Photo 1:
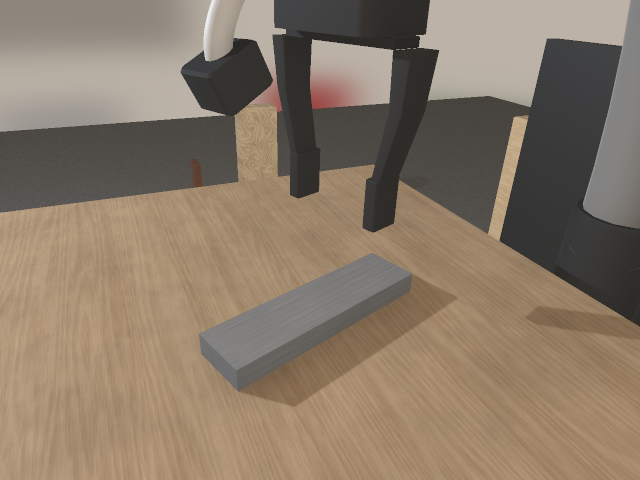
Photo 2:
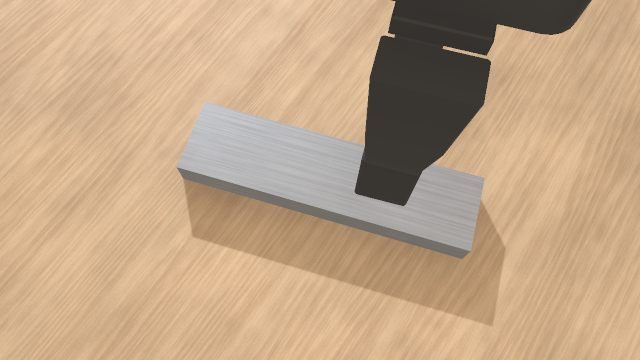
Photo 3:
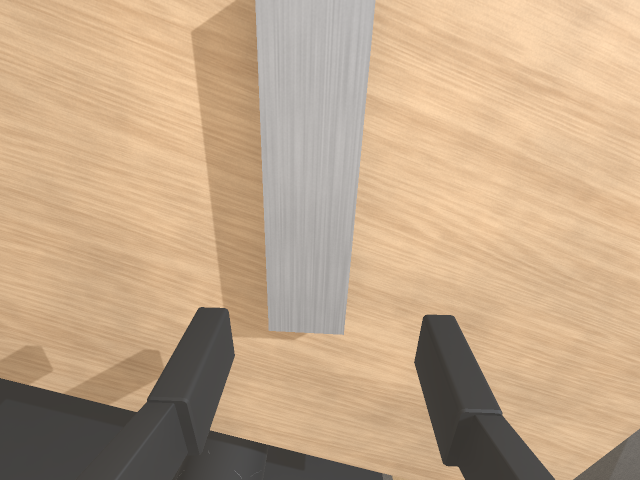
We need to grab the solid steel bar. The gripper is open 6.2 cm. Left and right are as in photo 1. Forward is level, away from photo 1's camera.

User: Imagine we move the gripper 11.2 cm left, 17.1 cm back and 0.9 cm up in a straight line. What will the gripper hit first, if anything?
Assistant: Nothing
